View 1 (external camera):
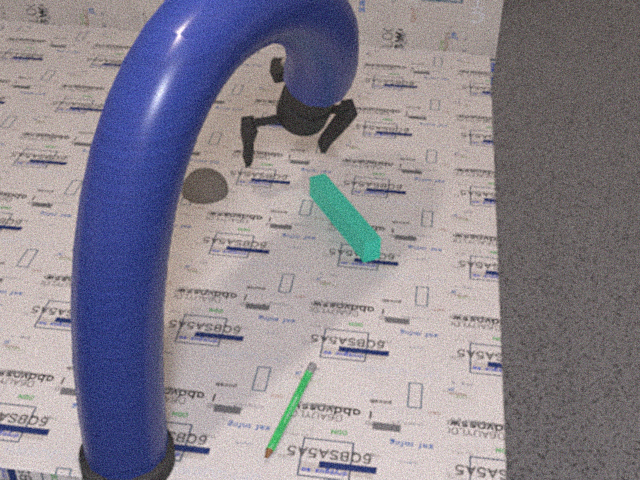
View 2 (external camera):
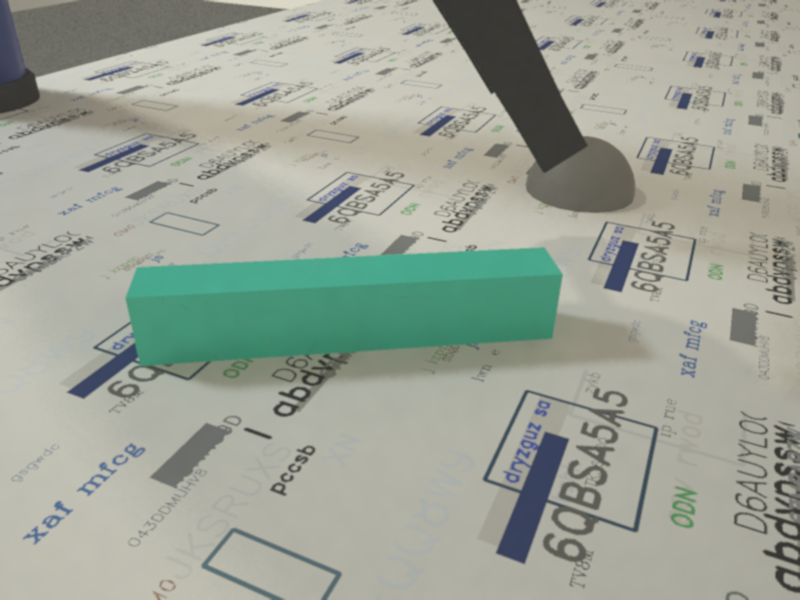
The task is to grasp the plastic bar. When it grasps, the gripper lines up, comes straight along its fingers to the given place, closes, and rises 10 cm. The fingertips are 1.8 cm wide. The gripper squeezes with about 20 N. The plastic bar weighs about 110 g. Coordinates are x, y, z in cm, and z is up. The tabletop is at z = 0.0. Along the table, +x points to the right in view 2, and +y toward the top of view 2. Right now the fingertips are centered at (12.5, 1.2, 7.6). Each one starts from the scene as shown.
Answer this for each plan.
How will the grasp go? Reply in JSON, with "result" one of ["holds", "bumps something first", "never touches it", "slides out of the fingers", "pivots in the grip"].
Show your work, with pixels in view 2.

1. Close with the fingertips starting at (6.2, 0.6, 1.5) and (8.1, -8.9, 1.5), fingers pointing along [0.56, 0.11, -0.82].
Open fingertips: (383, 245) and (430, 370)
Their height above the table: 1.5 cm
Way in: clear.
The fingers overlap it by 2.6 cm from their tips.
Width at the pads: 2.3 cm
Once gripped, the pads press on it head-on.
Weight: about 110 g
Center of mass: (351, 304)
The pads can hold that.
Answer: {"result": "holds"}

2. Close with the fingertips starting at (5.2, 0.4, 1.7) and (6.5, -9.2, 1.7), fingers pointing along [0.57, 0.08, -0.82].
Open fingertips: (361, 243) and (385, 370)
Their height above the table: 1.7 cm
Way in: clear.
The fingers overlap it by 2.4 cm from their tips.
Width at the pads: 2.2 cm
Once gripped, the pads press on it head-on.
Weight: about 110 g
Center of mass: (351, 304)
The pads can hold that.
Answer: {"result": "holds"}

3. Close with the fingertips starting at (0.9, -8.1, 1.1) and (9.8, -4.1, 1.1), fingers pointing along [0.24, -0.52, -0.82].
Open fingertips: (233, 360) and (466, 305)
Their height above the table: 1.1 cm
Way in: a finger hits the plastic bar at (210, 283).
Answer: {"result": "bumps something first"}

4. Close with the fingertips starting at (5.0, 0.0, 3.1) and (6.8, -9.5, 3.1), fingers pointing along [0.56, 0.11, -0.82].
Open fingertips: (356, 218) and (396, 341)
Their height above the table: 3.1 cm
Way in: clear.
The fingers overlap it by 0.6 cm from their tips.
Width at the pads: 2.3 cm
Once gripped, the pads press on it head-on.
Weight: about 110 g
Center of mass: (351, 304)
The pads can hold that.
Answer: {"result": "holds"}

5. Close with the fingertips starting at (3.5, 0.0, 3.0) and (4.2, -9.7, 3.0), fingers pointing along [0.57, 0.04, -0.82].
Open fingertips: (323, 219) and (316, 345)
Their height above the table: 3.0 cm
Way in: clear.
The fingers overlap it by 0.7 cm from their tips.
Width at the pads: 2.3 cm
Once gripped, the pads press on it about 5° from head-on.
Weight: about 110 g
Center of mass: (351, 304)
The pads can hold that.
Answer: {"result": "holds"}

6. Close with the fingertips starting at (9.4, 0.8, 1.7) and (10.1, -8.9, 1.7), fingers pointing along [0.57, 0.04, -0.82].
Open fingertips: (450, 240) and (487, 365)
Their height above the table: 1.7 cm
Way in: clear.
The fingers overlap it by 2.4 cm from their tips.
Width at the pads: 2.4 cm
Once gripped, the pads press on it head-on.
Weight: about 110 g
Center of mass: (351, 304)
The pads can hold that.
Answer: {"result": "holds"}
